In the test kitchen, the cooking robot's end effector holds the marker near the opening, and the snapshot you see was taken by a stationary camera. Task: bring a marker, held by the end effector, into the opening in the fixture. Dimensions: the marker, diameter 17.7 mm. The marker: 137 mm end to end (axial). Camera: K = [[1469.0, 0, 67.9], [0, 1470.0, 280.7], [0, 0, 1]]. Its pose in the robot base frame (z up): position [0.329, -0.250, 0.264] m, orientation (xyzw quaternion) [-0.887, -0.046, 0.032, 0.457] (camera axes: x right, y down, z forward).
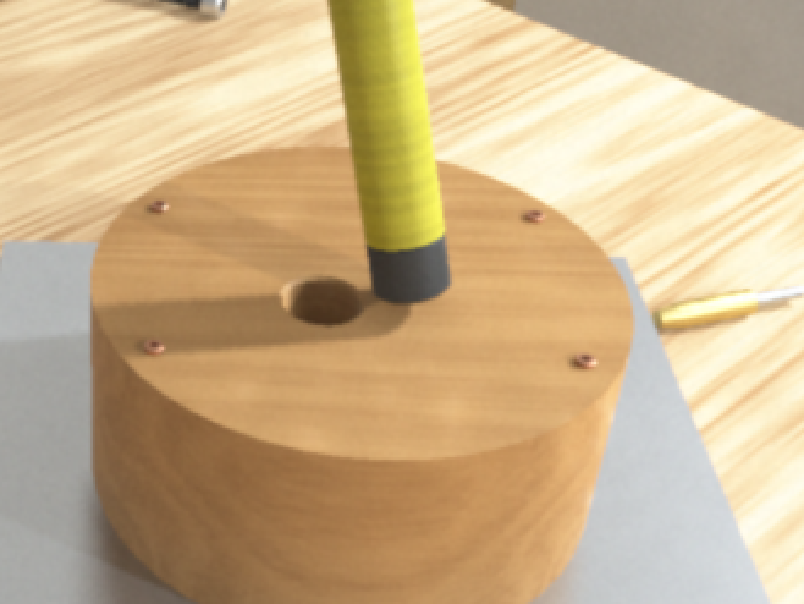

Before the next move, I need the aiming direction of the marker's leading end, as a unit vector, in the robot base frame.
[0.23, -0.21, -0.95]
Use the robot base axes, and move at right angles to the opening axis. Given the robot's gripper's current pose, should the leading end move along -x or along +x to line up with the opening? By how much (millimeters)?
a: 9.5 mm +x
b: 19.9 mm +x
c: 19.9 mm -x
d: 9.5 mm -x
c
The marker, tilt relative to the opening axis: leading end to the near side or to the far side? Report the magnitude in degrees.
near side, 11°
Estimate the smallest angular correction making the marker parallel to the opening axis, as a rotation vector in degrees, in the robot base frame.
[12, 13, 0]
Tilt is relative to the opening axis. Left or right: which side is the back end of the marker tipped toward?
Left
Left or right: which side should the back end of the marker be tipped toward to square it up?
Right
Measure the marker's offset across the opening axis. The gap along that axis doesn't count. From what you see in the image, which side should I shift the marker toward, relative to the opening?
The left
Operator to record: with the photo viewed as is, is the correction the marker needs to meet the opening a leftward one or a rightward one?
Leftward
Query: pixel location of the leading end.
(412,289)
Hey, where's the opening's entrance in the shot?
(322,300)
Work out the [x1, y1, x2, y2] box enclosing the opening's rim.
[283, 277, 362, 323]
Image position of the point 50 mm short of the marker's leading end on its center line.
(381,80)
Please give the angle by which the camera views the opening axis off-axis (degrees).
54°
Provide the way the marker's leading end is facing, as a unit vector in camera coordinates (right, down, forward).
[0.22, 0.91, 0.36]
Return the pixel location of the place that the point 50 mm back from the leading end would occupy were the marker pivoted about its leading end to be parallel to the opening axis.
(441,95)
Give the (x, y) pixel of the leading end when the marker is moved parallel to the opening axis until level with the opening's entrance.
(409,306)
